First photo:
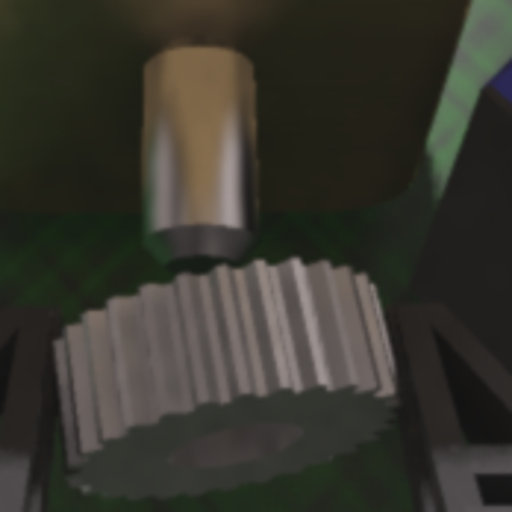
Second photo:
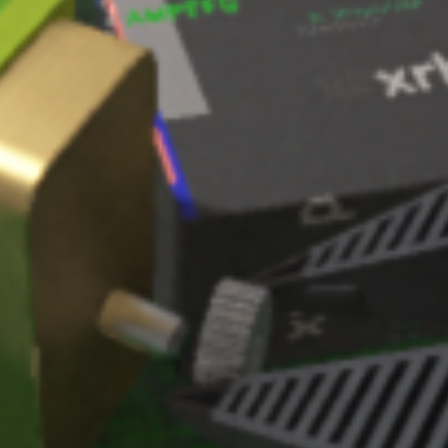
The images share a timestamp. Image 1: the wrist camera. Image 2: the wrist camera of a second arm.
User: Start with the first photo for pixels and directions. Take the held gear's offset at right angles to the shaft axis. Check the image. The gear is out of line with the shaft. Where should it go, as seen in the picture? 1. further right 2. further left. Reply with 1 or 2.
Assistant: 2

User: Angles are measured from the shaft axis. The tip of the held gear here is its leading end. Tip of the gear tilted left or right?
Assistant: Left

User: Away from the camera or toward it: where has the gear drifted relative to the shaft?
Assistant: Toward it

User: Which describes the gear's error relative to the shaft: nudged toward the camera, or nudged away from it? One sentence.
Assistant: It's nudged toward the camera.

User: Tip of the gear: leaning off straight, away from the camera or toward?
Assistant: Away

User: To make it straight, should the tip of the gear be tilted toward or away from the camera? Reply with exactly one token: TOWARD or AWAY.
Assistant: TOWARD
